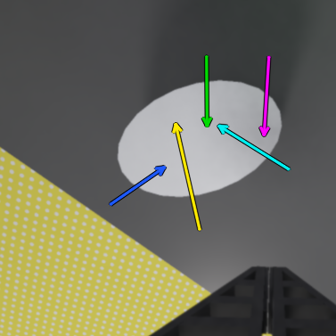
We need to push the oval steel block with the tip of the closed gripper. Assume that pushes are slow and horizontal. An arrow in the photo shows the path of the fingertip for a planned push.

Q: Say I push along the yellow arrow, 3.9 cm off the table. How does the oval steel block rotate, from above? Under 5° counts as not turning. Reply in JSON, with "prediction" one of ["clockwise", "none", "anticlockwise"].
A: {"prediction": "clockwise"}
